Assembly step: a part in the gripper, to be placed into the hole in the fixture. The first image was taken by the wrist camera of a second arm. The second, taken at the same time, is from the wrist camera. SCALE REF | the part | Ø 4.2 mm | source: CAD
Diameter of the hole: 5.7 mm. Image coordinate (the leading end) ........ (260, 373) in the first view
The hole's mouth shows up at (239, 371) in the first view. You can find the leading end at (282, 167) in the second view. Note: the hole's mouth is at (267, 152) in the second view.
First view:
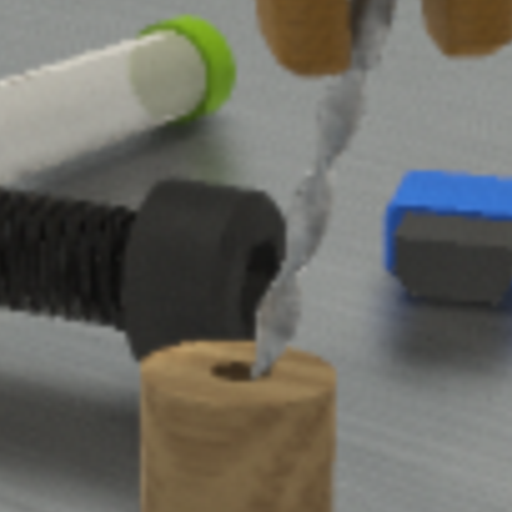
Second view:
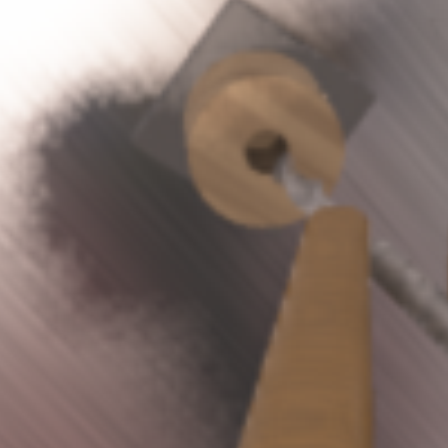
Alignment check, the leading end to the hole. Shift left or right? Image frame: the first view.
left
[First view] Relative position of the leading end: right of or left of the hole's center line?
right
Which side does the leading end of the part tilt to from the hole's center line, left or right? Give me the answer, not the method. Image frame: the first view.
left
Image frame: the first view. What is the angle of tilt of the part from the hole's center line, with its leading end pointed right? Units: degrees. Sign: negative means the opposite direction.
-15
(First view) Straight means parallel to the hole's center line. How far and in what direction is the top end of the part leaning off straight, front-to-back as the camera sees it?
3° toward the camera
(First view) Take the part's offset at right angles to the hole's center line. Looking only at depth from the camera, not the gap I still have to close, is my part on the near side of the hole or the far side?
It's on the near side.
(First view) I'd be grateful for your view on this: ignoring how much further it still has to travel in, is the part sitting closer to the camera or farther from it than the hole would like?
closer
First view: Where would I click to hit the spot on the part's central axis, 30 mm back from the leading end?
(350, 77)
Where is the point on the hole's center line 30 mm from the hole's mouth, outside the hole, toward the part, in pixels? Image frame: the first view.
(241, 57)
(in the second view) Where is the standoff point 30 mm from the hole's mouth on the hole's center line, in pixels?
(289, 216)
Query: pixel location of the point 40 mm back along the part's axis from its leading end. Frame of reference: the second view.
(410, 289)
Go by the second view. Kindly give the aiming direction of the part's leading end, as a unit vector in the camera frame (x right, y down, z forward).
[-0.42, -0.30, 0.86]
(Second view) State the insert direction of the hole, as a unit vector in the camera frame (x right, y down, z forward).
[-0.19, -0.22, 0.96]
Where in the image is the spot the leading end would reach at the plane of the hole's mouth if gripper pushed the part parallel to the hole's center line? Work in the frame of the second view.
(281, 166)
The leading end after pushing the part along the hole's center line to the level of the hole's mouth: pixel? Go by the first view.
(260, 377)
